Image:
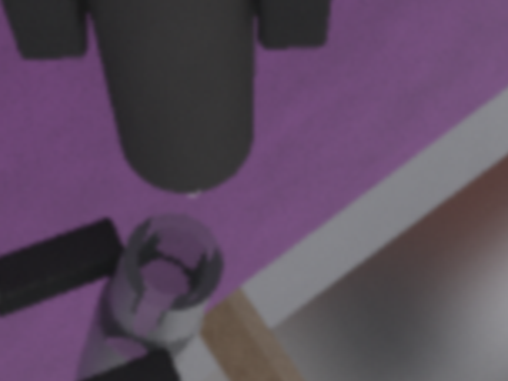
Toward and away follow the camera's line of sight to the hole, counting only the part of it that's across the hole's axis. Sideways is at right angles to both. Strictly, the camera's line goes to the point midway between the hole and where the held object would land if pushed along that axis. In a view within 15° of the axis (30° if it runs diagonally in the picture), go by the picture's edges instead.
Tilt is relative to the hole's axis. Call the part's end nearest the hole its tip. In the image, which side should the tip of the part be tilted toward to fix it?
Left
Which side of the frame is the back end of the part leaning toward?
Left
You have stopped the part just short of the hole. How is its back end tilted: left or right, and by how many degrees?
Left, 11°
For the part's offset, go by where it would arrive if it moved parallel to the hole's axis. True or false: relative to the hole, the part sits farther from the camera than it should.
True
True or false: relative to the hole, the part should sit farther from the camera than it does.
False
